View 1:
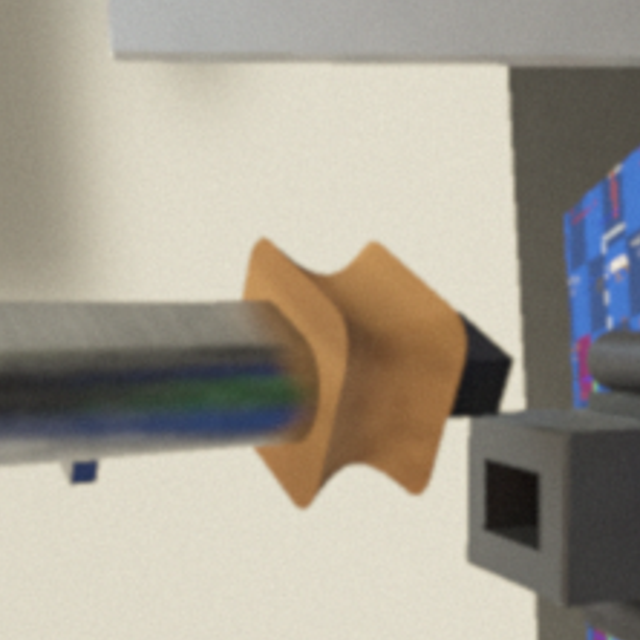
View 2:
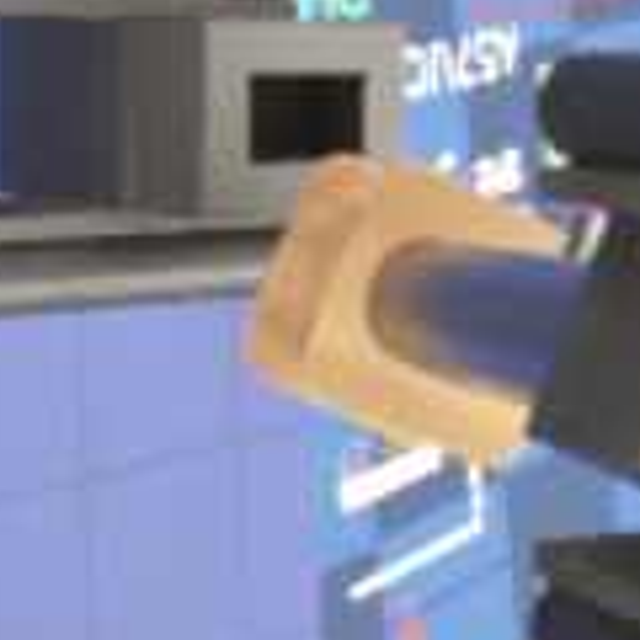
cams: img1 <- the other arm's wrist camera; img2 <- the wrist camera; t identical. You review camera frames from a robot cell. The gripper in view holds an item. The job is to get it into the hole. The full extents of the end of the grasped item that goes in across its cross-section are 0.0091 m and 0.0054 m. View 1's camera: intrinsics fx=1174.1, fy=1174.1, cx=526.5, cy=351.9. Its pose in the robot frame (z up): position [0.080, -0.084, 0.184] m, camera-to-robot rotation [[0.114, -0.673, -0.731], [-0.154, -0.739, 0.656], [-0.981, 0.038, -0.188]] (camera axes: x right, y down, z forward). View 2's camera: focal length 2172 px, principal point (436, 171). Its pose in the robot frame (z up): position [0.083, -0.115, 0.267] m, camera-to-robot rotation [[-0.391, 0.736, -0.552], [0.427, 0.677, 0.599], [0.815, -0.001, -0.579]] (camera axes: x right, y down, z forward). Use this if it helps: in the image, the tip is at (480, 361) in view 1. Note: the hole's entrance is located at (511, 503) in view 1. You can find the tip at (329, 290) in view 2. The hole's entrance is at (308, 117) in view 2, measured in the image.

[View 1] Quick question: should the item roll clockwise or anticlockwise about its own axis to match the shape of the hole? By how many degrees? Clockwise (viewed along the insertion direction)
anticlockwise, 25°
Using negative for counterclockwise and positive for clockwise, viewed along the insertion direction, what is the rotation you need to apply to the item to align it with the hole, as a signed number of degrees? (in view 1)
-25°
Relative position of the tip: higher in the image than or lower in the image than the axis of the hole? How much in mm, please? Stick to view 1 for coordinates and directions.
higher, 12.3 mm
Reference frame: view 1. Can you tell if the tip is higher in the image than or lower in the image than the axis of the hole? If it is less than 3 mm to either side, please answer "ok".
higher
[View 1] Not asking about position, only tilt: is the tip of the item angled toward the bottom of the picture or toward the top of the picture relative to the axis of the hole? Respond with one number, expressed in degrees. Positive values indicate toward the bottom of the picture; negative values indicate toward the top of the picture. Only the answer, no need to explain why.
-2
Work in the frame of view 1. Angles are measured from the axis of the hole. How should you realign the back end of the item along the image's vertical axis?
Tilt it up
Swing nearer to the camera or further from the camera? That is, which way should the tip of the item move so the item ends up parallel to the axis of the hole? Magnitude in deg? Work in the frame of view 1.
nearer, 7°
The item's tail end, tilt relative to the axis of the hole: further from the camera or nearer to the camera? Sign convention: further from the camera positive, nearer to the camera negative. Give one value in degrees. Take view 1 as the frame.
-7
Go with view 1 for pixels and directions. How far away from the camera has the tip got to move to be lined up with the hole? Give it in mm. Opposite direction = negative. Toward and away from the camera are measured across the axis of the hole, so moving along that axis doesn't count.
1.8
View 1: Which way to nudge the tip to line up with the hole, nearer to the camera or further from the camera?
further
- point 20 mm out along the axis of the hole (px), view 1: (290, 520)
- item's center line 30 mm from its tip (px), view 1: (130, 376)
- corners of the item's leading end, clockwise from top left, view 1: (462, 312), (515, 359), (499, 413), (449, 364)
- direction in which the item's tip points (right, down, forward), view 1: [0.80, -0.03, 0.60]
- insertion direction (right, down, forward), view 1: [0.87, -0.01, 0.49]
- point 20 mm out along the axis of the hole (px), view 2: (472, 128)
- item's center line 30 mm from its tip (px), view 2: (544, 335)
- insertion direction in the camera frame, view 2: [-0.59, -0.06, 0.81]
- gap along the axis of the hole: 3.3 mm
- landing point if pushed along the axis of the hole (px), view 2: (304, 286)
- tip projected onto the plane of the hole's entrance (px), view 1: (514, 361)
